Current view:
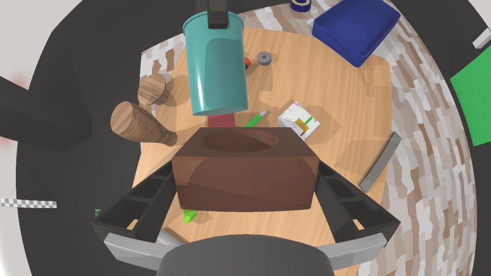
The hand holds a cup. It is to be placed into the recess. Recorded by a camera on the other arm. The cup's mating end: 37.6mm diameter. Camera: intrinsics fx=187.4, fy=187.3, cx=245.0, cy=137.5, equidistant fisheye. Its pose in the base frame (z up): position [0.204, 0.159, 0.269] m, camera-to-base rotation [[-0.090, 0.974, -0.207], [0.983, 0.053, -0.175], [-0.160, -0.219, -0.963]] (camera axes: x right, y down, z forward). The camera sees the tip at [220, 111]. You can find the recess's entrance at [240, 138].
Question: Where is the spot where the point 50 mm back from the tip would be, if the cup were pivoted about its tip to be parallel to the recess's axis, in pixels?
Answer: [219, 37]
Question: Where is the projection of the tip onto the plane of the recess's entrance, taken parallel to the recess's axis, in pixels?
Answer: [221, 135]
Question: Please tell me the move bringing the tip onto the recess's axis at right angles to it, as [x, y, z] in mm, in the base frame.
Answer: [1.8, 14.0, 3.2]
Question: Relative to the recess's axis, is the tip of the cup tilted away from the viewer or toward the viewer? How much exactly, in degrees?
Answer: toward, 15 degrees
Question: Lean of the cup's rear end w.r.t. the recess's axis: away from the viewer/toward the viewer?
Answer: away
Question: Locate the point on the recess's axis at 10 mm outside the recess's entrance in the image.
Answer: [239, 123]
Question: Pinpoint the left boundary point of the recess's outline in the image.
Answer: [201, 139]
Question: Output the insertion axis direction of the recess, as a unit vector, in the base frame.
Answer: [0.87, 0.00, -0.49]
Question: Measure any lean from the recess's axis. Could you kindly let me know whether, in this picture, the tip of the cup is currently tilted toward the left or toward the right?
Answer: The tip is tilted toward the right.
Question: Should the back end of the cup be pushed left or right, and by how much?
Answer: Right, 5°
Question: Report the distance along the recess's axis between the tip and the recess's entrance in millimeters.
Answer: 16.8 mm
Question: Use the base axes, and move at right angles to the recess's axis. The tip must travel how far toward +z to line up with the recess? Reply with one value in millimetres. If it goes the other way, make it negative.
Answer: 3.2
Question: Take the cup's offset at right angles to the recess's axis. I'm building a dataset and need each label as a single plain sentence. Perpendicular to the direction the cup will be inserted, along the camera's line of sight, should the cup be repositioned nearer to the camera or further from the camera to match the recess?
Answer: It should be repositioned nearer to the camera.
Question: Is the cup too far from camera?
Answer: Yes
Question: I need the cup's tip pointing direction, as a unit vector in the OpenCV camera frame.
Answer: [0.11, 0.99, 0.05]
